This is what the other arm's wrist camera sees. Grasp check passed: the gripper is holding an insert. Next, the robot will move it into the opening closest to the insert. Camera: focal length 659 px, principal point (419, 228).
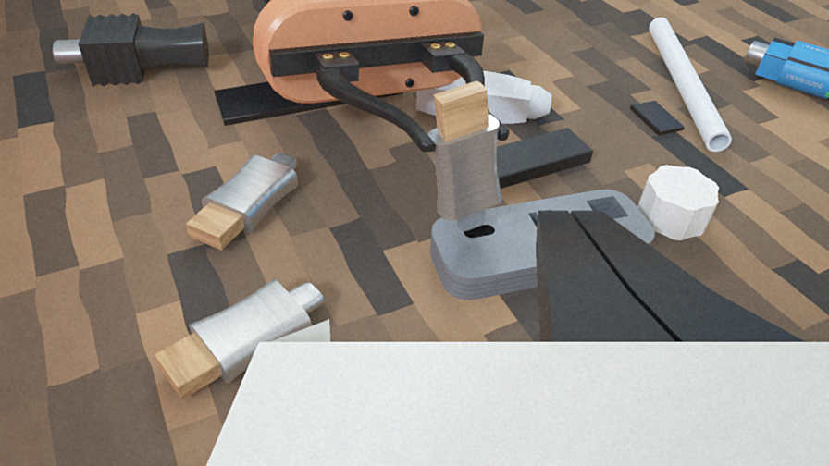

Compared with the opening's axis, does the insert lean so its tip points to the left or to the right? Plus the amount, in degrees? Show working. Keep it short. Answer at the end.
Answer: Tip at (471, 224)
50 mm back along its center line: (463, 127)
If it were straight, that would be at (484, 131)
The difference has a component of 21.5 px to the left
At about 2.57 px/mm, that's 21.5 / 2.57 = 8.4 mm
Its tail end leans asin(8.4 / 50) = 10° that way, so its tip points to the right
=> right, 10°
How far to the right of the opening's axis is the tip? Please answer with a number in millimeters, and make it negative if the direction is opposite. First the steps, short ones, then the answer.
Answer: Tip at (471, 224), opening at (479, 231)
Gap along the axis ≈ 6.4 mm
Pushed straight in, it lands at (470, 235)
Its miss has a component of 8.6 px to the left
Scale that way ≈ 2.24 px/mm
Offset = 8.6 / 2.24 = 3.8 mm
=> -3.8
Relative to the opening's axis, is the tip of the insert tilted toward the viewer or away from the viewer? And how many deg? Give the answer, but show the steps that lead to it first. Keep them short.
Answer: Tip at (471, 224)
50 mm back along its center line: (463, 127)
If it were straight, that would be at (484, 131)
The difference has a component of 2.5 px away from the viewer
At about 1.47 px/mm, that's 2.5 / 1.47 = 1.7 mm
Its tail end leans asin(1.7 / 50) = 2° that way, so its tip points toward the viewer
=> toward, 2°
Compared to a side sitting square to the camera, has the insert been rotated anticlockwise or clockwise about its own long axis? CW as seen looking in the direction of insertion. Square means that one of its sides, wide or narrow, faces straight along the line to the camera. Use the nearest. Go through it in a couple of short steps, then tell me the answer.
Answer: Across its tip, its midline runs from (459, 229) to (483, 220)
Square to the camera, that would run from (458, 226) to (484, 223)
So it's rolled about 24° anticlockwise
=> anticlockwise
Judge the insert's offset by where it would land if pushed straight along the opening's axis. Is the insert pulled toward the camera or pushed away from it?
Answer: pulled
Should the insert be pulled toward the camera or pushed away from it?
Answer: pushed
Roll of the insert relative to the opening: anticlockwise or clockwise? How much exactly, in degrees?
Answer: anticlockwise, 7°
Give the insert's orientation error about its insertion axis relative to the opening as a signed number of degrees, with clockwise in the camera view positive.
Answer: -7°
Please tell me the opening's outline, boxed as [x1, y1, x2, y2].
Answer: [463, 224, 494, 237]
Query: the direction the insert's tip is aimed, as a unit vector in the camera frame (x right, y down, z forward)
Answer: [0.12, 0.76, 0.64]
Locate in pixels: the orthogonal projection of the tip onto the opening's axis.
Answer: (480, 220)
